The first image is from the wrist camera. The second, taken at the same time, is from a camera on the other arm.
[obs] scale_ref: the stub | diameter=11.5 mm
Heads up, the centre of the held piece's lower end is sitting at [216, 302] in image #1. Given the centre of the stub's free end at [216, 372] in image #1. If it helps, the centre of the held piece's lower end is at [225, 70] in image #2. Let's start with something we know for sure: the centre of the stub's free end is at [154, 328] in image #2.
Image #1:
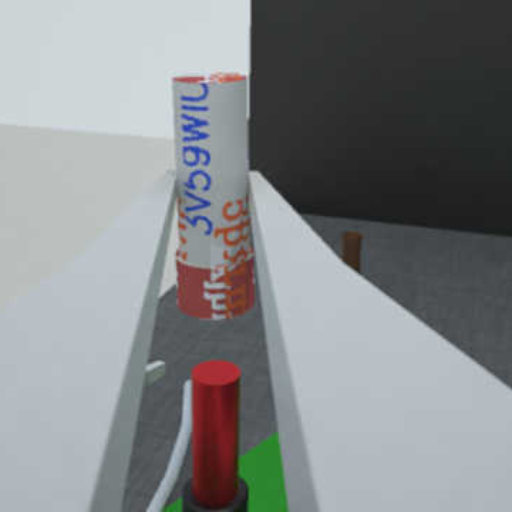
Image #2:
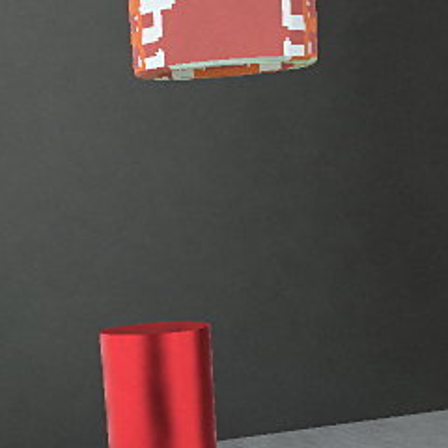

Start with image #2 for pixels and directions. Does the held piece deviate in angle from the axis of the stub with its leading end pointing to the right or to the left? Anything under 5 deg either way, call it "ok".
ok
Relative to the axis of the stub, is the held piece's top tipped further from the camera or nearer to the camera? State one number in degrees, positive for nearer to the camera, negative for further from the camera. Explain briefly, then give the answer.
If it were straight, the held piece would be seen about 96° from end-on
It's seen about 94° from end-on
Its top leans 96 - 94 = 2° nearer to the camera, so its leading end points further from the camera
Final answer: 2
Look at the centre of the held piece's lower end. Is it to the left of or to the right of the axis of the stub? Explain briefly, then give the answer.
Leading end at [225, 70], stub at [154, 328]
Gap along the axis ≈ 23.3 mm
Pushed straight on, it lands at [239, 333]
Its miss has a component of 83.8 px to the right
Scale that way ≈ 10.09 px/mm
Offset = 83.8 / 10.09 = 8.3 mm
Final answer: right
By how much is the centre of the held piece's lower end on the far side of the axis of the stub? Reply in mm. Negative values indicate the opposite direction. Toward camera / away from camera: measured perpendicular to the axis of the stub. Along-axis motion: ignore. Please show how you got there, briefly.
Image #2: leading end at [225, 70], stub at [154, 328]
Image #1: leading end at [216, 302], stub at [216, 372]
Let g be the gap along the axis, d the offset away from image #2's camera, and s the offset to the right in image #2
s ≈ 8.3 mm
In image #2 it looks 22.1 mm out along the axis: 0.99 g + 0.1 d = 22.1
In image #1 it looks -0.1 mm across the axis (right is positive): 0.65 d + 0.76 s = -0.1
Solving: g = 23.3 mm, d = -9.9 mm
Final answer: -9.9
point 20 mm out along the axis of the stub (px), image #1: [216, 292]
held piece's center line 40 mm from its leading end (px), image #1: [210, 117]
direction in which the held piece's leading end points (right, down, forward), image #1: [0.01, 0.97, 0.25]
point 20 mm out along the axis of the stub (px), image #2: [140, 124]
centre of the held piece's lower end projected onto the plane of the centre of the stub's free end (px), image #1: [215, 402]
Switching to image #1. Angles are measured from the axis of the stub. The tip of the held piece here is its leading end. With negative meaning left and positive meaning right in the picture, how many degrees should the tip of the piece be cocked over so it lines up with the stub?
-2°
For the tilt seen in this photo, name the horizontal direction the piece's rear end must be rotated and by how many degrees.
Right, 2°
